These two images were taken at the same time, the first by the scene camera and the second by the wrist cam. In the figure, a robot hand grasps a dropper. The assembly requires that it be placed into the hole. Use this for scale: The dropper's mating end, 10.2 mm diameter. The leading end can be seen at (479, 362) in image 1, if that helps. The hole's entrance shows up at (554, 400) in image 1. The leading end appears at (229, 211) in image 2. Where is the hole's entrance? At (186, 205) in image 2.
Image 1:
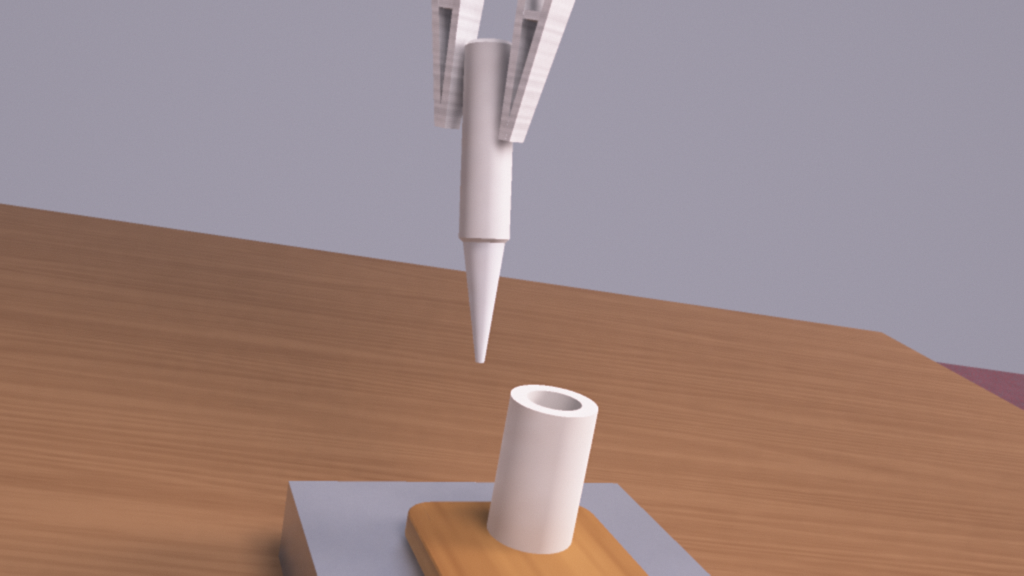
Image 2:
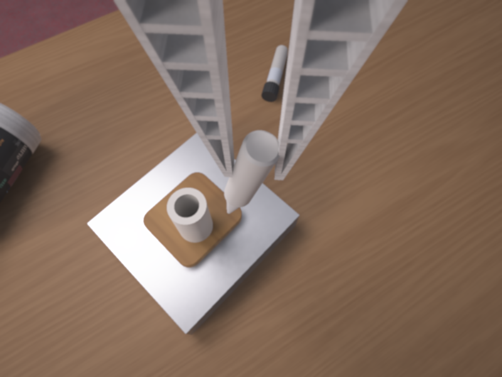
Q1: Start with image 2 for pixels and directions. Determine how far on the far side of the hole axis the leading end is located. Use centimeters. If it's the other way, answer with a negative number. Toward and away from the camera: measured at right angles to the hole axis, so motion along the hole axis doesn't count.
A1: -1.1
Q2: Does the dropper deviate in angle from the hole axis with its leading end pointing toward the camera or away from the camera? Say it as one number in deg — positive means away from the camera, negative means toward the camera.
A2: 9
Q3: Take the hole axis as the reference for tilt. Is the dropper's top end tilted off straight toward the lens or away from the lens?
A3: Toward the lens, 9 degrees.
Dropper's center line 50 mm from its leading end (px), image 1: (486, 157)
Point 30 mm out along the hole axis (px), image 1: (578, 276)
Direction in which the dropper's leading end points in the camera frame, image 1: [-0.03, 1.00, 0.05]
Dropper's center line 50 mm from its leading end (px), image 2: (246, 177)
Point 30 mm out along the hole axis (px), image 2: (175, 181)
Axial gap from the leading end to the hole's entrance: 0.2 cm
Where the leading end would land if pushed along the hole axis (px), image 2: (229, 213)
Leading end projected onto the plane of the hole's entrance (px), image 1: (478, 370)
